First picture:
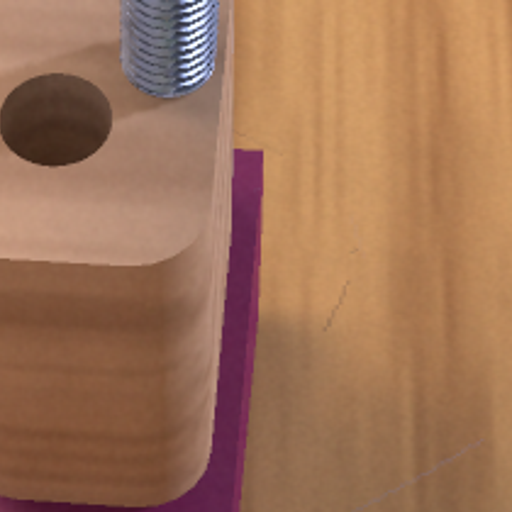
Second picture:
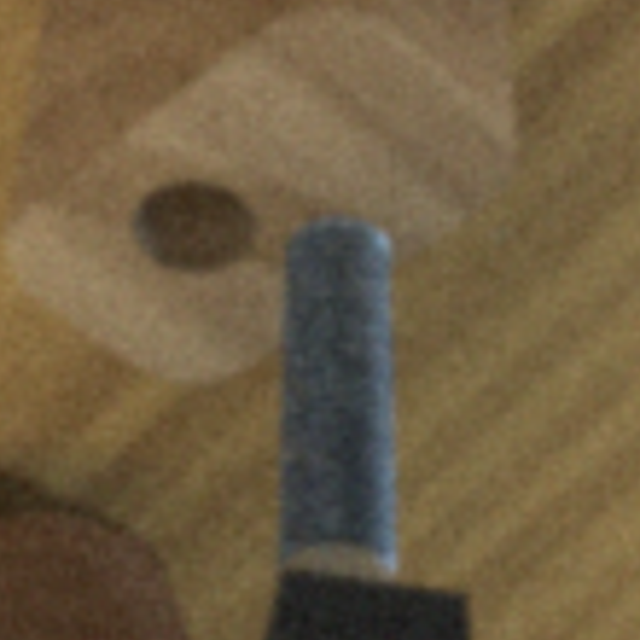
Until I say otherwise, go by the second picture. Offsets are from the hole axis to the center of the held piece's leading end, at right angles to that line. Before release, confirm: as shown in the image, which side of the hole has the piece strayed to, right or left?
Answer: Right
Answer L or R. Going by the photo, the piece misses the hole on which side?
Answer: R
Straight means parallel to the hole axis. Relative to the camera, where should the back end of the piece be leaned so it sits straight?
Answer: Toward the camera
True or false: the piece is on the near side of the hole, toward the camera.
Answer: False
